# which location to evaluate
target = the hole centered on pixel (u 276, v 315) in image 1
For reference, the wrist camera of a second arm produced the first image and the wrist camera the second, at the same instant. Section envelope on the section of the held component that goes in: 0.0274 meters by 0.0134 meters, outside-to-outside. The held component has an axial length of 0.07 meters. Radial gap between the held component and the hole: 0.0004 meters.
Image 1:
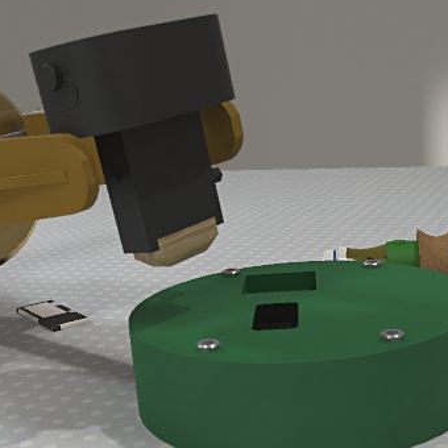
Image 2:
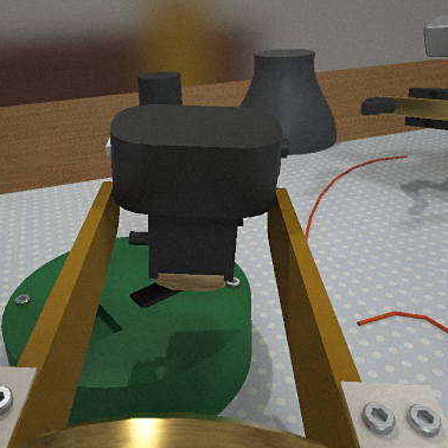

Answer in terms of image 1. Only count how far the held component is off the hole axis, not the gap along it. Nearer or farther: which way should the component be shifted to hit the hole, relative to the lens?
Nearer

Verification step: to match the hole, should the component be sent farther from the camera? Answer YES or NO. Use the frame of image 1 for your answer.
NO

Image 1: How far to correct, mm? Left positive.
-29 mm

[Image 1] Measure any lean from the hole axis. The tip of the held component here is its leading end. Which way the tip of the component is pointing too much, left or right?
It points too much to the right.
